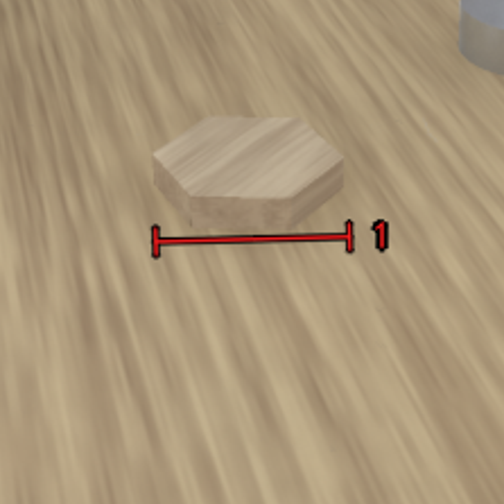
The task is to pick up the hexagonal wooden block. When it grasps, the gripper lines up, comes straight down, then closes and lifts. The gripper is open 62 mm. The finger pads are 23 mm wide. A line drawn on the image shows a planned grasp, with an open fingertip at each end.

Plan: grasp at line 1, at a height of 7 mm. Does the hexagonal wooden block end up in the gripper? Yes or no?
No
